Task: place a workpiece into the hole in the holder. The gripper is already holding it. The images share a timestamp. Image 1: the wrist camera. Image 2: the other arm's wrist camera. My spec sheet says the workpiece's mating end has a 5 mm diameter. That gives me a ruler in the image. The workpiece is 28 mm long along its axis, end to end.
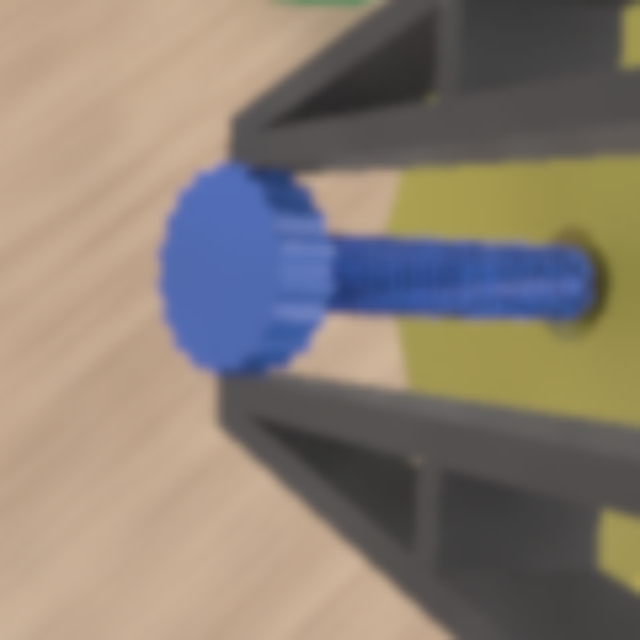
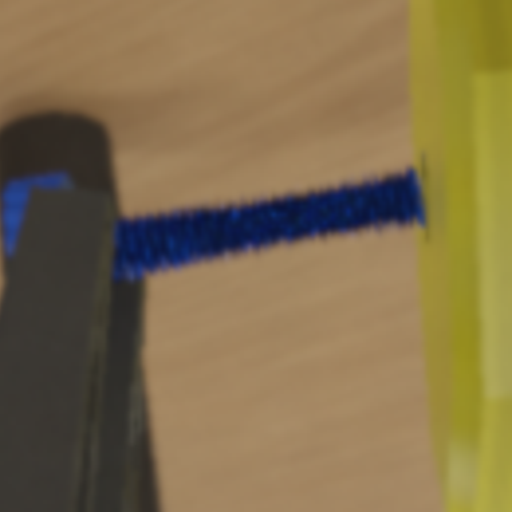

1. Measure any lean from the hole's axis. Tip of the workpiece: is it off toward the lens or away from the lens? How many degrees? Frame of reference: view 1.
Away from the lens, 8°
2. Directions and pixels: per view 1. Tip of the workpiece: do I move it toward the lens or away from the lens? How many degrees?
Toward the lens, 8°
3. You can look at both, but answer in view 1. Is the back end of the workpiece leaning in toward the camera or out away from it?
toward
